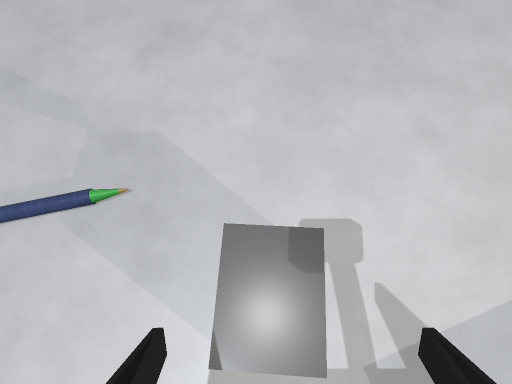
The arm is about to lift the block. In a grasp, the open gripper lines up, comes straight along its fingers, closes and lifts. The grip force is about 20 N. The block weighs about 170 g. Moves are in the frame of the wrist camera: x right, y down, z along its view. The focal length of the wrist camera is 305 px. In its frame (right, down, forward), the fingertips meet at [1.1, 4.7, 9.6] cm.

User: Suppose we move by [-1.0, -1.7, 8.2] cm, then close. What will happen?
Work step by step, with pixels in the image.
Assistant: Open fingertips: [189, 244] and [326, 243]
Their height above the table: 2.8 cm
Way in: clear.
The fingers overlap it by 4.8 cm from their tips.
Width at the pads: 4.8 cm
Once gripped, the pads press on it head-on.
Weight: about 170 g
Center of mass: [269, 297]
The pads can hold that.
Answer: It's held firmly, and lifts cleanly.

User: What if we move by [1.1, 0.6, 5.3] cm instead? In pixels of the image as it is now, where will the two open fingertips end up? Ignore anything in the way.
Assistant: [219, 300] and [383, 299]

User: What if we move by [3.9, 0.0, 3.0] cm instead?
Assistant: [280, 306] and [477, 305]

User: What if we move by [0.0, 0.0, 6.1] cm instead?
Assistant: [200, 283] and [356, 283]
